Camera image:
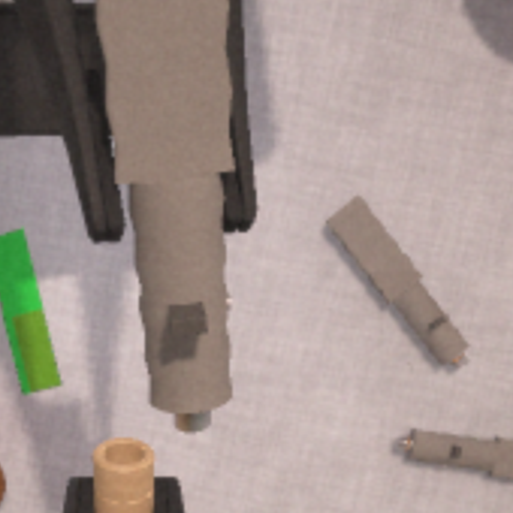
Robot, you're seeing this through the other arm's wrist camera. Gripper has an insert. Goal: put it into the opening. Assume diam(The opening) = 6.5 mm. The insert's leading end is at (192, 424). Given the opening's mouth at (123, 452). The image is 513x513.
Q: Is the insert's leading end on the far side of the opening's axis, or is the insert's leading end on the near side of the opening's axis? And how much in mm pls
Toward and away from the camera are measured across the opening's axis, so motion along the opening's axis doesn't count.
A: far side, 3.1 mm
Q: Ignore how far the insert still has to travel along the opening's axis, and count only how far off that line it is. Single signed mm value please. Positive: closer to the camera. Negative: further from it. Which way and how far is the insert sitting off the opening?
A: -3.1
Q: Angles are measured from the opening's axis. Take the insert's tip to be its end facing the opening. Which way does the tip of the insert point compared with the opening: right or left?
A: Right
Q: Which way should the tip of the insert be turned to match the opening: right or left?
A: Left
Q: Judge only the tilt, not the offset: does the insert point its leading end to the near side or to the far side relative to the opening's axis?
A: near side
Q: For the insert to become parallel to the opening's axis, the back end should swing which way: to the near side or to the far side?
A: near side
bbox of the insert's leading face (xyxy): [173, 416, 211, 433]
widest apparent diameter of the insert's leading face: 38 px
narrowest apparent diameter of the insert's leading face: 17 px
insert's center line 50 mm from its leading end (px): (165, 63)
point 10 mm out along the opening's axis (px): (123, 396)
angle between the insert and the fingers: 39.1°
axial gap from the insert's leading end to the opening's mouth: 3.6 mm
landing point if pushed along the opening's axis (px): (191, 443)
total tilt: 8.1°
